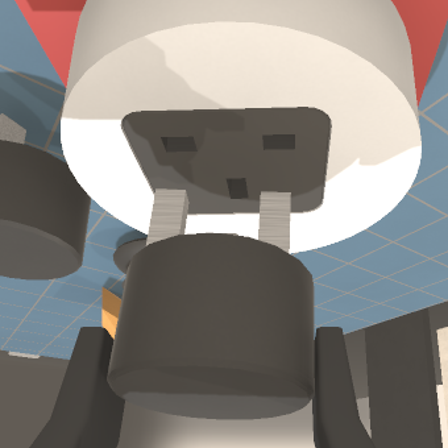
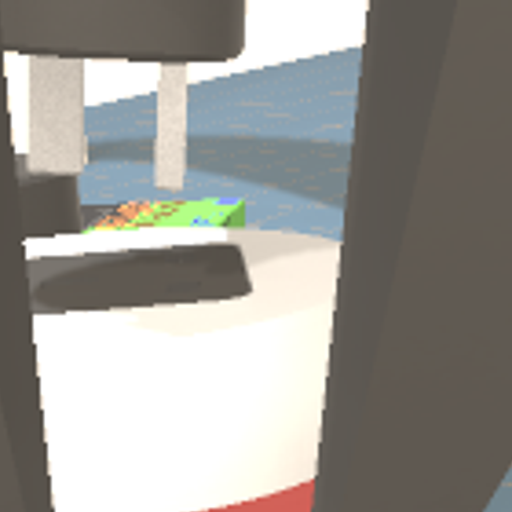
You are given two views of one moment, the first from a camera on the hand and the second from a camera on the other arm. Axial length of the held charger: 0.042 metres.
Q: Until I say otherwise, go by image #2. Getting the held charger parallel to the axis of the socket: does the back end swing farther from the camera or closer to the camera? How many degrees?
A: closer, 1°
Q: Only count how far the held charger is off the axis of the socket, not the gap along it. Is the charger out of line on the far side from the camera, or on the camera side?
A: On the far side from the camera, 1.0 mm.
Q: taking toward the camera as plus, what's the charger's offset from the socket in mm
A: -1.0 mm
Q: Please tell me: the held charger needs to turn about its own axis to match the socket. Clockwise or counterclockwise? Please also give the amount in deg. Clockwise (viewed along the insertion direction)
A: counterclockwise, 2°
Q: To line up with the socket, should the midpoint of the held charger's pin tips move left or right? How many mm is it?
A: right, 0.5 mm
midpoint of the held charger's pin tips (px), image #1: (228, 222)
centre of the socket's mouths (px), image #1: (234, 170)
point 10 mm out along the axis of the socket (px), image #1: (233, 206)
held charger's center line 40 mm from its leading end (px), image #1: (213, 389)
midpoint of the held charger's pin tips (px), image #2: (106, 175)
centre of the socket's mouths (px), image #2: (118, 277)
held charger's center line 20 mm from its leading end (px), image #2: (109, 20)
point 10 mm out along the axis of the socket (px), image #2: (112, 205)
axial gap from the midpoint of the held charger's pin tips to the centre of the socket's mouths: 13.9 mm
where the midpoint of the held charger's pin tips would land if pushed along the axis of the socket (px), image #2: (115, 276)
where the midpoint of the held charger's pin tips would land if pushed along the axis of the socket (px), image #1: (230, 171)
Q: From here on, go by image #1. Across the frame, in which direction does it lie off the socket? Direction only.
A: left
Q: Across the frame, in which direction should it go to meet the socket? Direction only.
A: right
